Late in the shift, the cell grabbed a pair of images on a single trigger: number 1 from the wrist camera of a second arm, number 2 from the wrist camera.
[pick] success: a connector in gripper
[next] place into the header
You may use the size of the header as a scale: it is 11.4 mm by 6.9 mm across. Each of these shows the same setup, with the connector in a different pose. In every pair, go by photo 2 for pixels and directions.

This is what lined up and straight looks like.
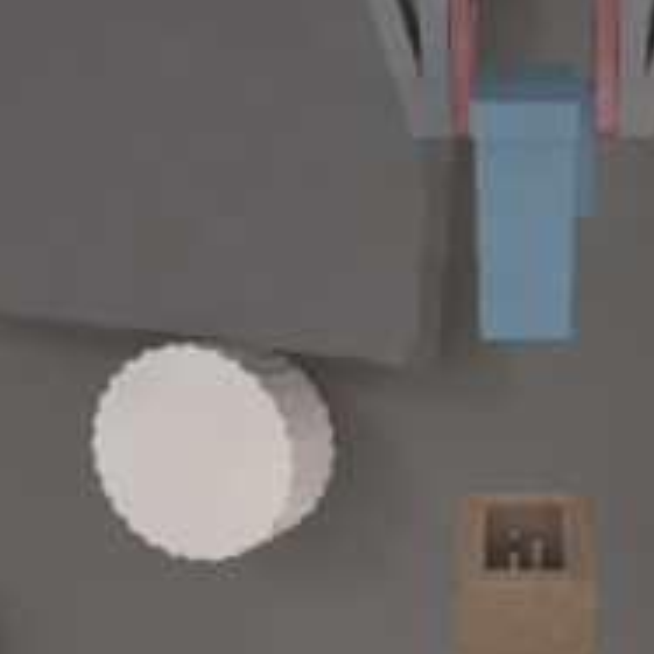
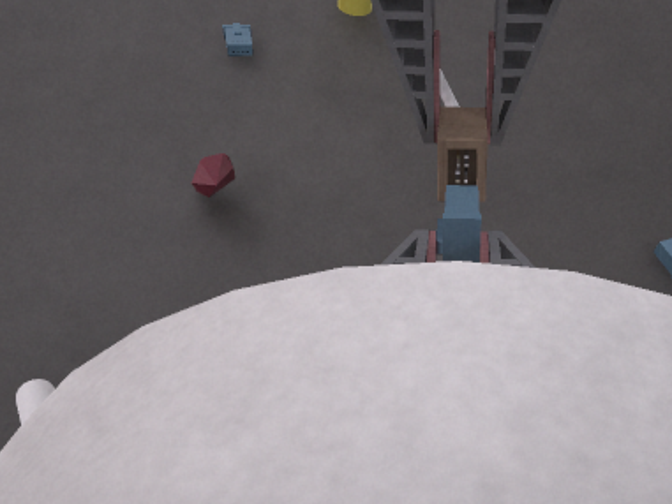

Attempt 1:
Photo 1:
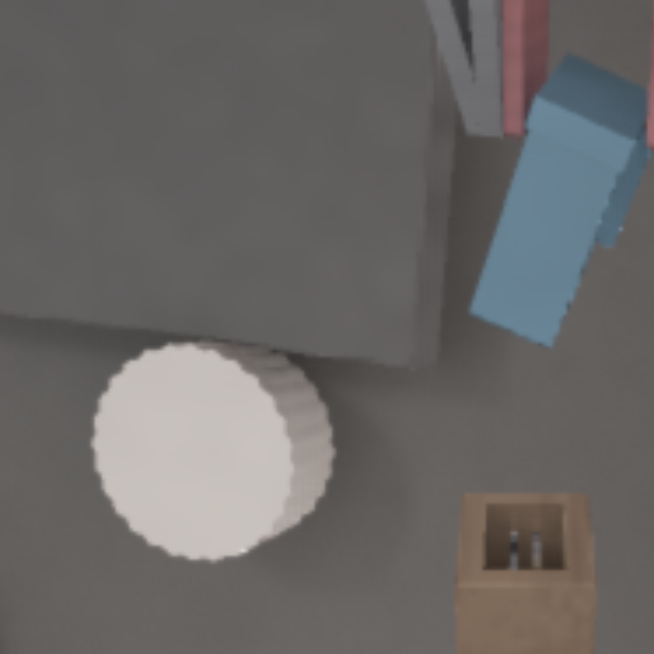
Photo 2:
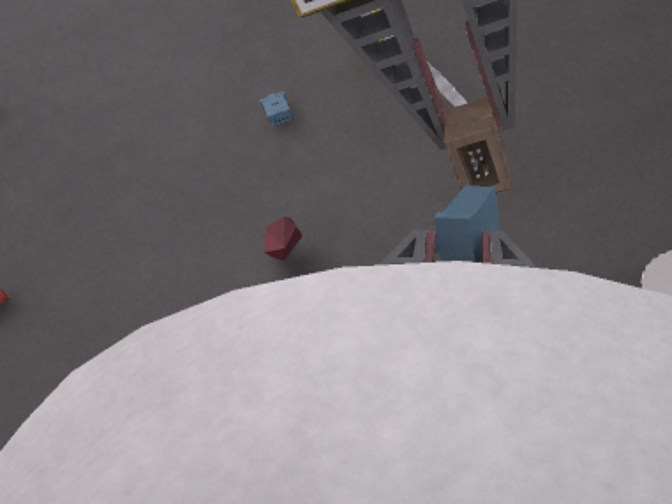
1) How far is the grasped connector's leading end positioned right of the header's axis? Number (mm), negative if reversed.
0.5
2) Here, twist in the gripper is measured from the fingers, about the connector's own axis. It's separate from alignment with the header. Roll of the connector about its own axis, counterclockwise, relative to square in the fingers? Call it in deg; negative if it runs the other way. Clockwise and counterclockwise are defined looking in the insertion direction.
9
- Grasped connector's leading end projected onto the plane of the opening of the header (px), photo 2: [481, 172]
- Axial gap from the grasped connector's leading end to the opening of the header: 19.0 mm
